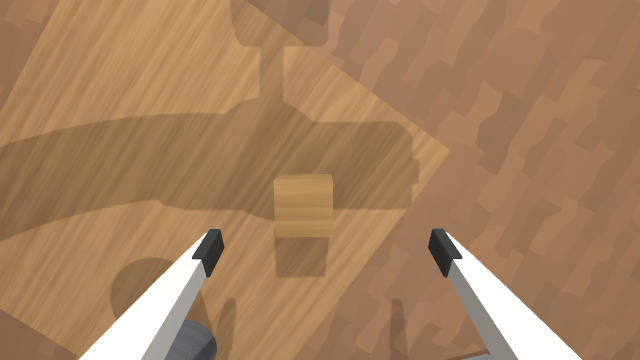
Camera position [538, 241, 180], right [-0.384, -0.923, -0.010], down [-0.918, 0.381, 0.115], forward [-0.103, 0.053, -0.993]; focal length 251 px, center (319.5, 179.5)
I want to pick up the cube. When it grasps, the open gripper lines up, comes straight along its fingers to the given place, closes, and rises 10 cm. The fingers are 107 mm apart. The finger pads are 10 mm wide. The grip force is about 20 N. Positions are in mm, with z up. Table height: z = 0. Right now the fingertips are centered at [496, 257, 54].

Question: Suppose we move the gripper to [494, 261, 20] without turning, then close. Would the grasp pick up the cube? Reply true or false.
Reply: true

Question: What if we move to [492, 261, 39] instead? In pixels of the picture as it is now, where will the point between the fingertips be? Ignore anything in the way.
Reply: [322, 238]

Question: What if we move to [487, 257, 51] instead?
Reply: [331, 250]
